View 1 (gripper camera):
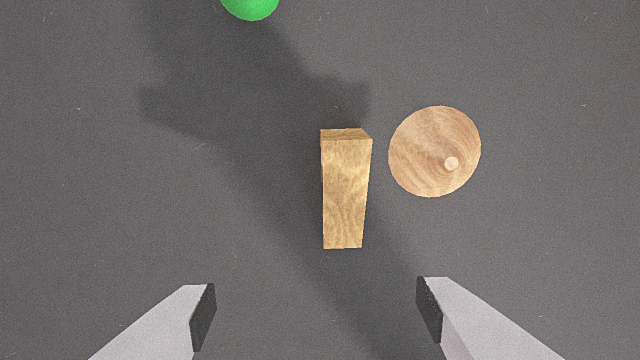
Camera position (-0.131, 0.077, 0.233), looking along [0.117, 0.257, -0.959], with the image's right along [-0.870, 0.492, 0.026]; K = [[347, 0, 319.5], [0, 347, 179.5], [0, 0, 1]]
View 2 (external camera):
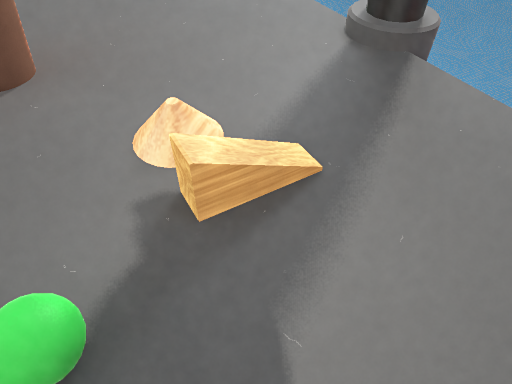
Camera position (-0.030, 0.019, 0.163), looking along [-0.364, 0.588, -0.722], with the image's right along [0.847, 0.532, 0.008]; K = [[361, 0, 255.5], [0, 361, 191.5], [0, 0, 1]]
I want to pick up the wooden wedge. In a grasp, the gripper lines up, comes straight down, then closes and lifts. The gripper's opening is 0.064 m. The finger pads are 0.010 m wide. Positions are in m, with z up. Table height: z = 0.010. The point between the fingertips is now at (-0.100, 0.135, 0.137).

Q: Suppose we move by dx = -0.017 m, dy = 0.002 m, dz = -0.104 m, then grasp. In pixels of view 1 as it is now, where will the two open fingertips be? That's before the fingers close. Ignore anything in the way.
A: (287, 181) and (392, 178)

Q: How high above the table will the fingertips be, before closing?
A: 0.023 m

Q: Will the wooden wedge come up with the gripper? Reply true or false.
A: true
